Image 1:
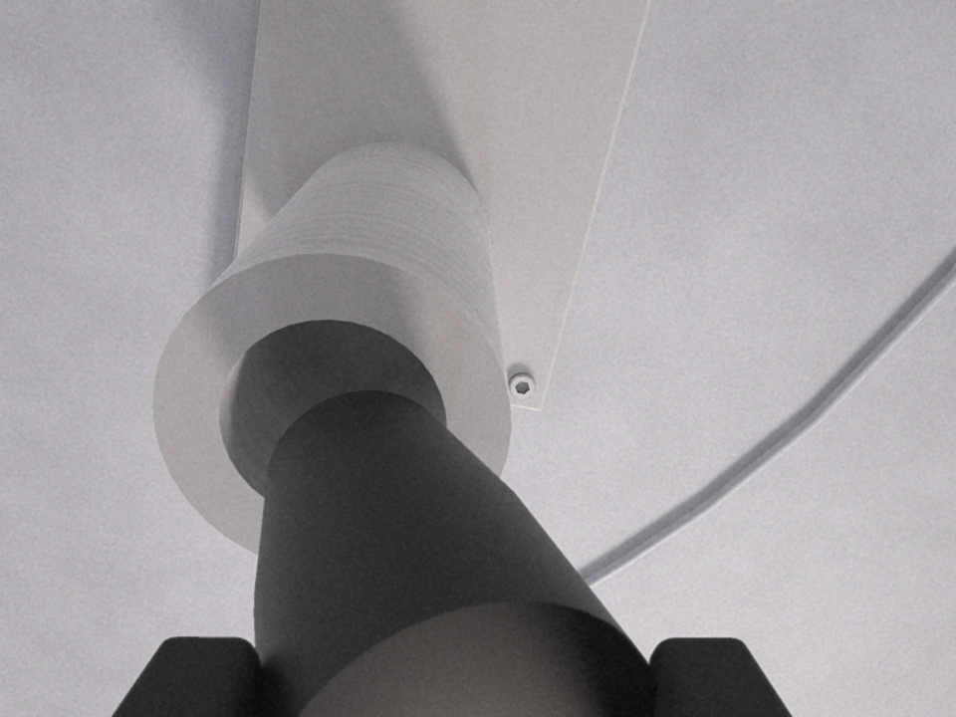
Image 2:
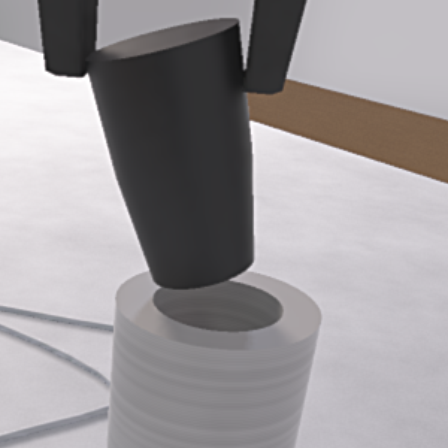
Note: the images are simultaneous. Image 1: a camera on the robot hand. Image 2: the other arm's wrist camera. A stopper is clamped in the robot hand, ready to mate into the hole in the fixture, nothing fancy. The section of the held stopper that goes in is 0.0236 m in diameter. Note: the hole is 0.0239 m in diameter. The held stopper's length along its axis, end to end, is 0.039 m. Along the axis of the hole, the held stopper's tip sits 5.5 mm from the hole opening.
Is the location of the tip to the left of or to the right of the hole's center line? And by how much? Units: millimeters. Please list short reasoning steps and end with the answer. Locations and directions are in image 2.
Tip at (202, 267), hole at (217, 303)
Gap along the axis ≈ 5.5 mm
Pushed straight in, it lands at (199, 295)
Its miss has a component of 19.2 px to the left
Scale that way ≈ 5.45 px/mm
Offset = 19.2 / 5.45 = 3.5 mm
Answer: left, 3.5 mm
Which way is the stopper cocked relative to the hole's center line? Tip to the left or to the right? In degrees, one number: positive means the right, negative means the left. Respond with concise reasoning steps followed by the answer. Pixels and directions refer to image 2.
Tip at (202, 267)
30 mm back along its center line: (170, 95)
If it were straight, that would be at (223, 91)
The difference has a component of 51.8 px to the left
At about 6.15 px/mm, that's 51.8 / 6.15 = 8.4 mm
Its tail end leans asin(8.4 / 30) = 16° that way, so its tip points to the right
Answer: +16
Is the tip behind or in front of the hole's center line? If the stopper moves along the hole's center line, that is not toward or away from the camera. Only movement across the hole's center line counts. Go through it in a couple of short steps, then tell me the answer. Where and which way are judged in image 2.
Image 2: tip at (202, 267), hole at (217, 303)
Image 1: tip at (362, 476), hole at (333, 426)
Let g be the gap along the axis, d the offset away from image 2's camera, and s the offset to the right in image 2
s ≈ -3.5 mm
In image 2 it looks 6.1 mm out along the axis: 0.92 g + 0.39 d = 6.1
In image 1 it looks 4.0 mm out along the axis: 0.47 g + 0.84 d + 0.27 s = 4.0
Solving: g = 5.4 mm, d = 2.9 mm
Answer: behind
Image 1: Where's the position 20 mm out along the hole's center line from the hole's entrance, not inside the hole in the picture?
(299, 535)
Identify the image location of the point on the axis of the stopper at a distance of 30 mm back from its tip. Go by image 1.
(438, 679)
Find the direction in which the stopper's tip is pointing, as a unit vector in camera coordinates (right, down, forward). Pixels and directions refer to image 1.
[-0.30, -0.35, 0.89]
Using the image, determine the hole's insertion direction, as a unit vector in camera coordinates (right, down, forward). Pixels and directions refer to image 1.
[-0.02, -0.38, 0.92]
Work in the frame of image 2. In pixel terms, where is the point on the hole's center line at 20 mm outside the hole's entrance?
(232, 193)
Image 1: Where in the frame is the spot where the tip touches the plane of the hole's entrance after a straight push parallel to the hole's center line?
(368, 450)
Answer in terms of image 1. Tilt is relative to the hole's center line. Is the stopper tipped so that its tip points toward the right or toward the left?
Its tip points toward the left.
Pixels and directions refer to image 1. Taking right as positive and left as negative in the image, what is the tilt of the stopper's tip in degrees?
-15°
